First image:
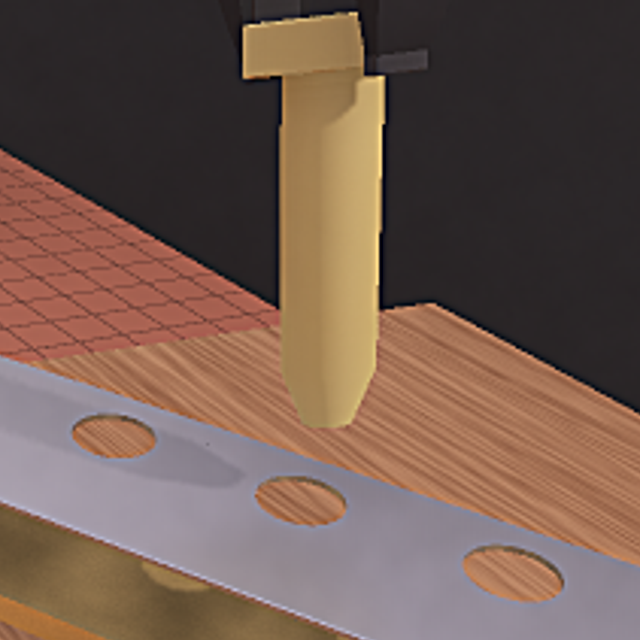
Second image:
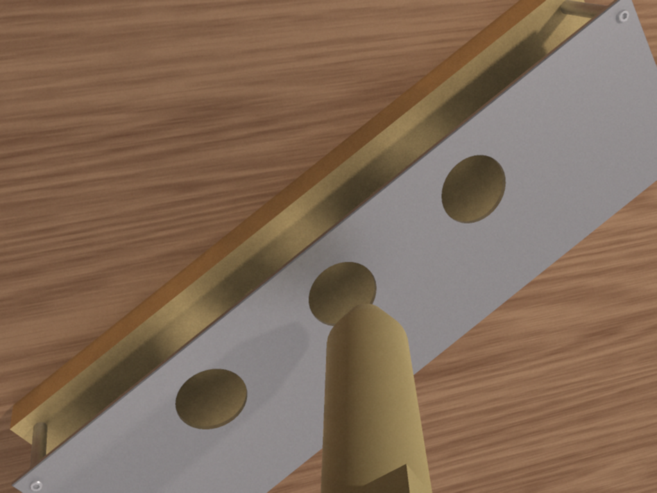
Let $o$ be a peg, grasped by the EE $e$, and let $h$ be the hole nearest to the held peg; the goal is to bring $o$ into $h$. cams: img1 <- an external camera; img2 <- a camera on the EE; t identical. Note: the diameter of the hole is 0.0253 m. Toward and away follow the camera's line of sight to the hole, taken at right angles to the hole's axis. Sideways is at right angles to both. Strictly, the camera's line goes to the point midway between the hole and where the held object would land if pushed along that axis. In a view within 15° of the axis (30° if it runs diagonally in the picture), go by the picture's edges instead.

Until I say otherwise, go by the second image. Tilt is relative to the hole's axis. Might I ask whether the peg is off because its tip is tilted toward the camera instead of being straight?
No

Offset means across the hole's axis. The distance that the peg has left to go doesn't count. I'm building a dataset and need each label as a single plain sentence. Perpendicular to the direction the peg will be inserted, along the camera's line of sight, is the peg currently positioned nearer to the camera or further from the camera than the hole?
It is positioned nearer to the camera.

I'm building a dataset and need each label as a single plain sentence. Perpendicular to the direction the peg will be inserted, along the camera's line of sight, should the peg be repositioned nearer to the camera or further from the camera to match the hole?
It should be repositioned further from the camera.

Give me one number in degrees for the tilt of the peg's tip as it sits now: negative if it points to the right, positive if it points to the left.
-16°

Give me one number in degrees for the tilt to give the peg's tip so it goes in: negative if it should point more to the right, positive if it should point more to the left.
+16°

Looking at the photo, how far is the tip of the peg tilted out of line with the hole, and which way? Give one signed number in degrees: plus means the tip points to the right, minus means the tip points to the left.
16°
